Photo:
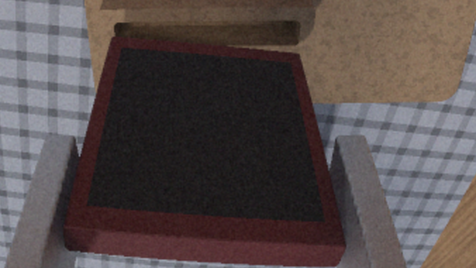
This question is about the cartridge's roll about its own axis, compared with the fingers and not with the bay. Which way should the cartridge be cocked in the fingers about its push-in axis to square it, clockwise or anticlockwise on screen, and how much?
anticlockwise, 6°
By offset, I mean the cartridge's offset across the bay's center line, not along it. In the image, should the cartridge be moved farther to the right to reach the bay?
Yes
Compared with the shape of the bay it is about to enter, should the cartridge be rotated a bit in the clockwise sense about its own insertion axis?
No
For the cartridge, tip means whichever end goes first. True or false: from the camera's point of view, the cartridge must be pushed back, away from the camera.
False
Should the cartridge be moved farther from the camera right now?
No
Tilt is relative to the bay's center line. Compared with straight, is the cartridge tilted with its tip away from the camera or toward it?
It's tilted with its tip toward the camera.
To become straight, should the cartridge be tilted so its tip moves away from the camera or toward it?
It should be tilted so its tip moves away from the camera.
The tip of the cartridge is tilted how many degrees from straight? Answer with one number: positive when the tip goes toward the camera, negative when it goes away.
+3°
